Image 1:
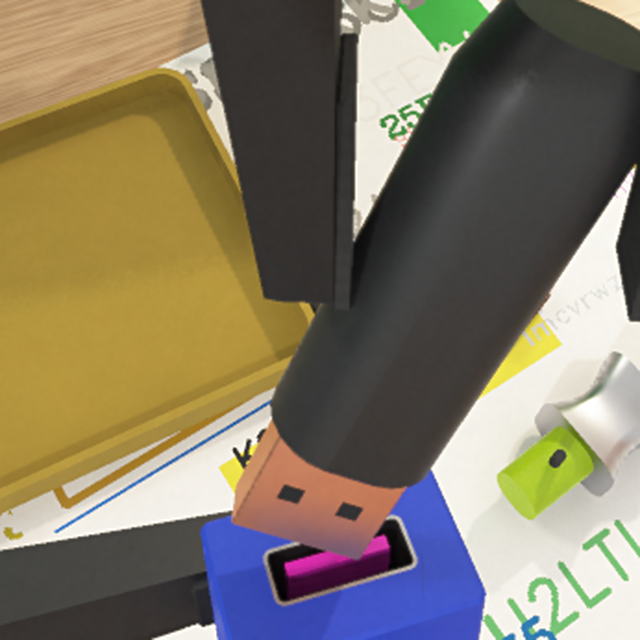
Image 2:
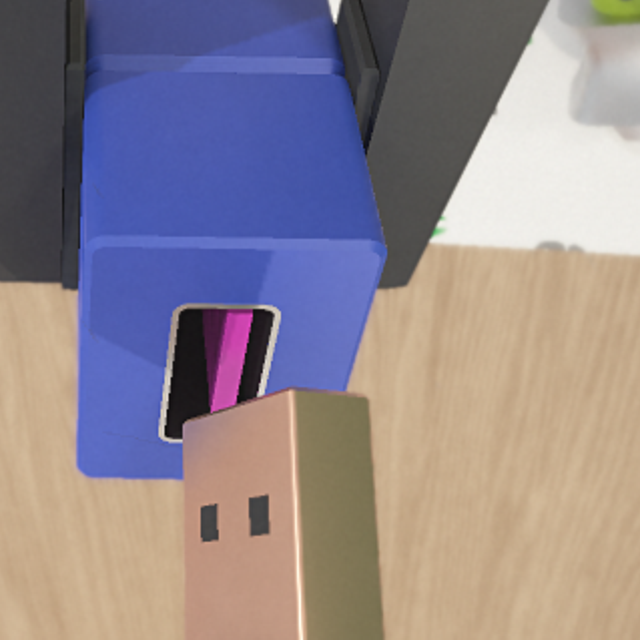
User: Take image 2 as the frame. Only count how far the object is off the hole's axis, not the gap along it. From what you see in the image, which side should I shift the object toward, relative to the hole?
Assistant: The left
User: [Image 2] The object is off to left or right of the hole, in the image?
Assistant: Right
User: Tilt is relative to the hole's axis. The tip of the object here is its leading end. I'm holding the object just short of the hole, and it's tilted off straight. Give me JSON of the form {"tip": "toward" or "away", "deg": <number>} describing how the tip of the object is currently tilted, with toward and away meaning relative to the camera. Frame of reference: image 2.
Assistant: {"tip": "toward", "deg": 24}
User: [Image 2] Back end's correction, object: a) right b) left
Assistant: a
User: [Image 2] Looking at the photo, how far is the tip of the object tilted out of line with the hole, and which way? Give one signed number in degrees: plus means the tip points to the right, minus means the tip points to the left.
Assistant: 5°
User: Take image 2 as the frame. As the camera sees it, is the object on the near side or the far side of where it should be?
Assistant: the near side
